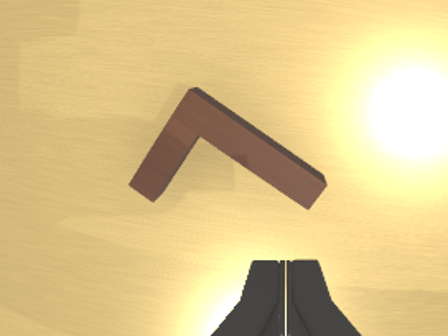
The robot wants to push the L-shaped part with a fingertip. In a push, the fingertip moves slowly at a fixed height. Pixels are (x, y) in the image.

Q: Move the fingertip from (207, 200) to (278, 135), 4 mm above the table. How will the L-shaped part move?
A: It slides, and turns counterclockwise by about 35° (seen from above).
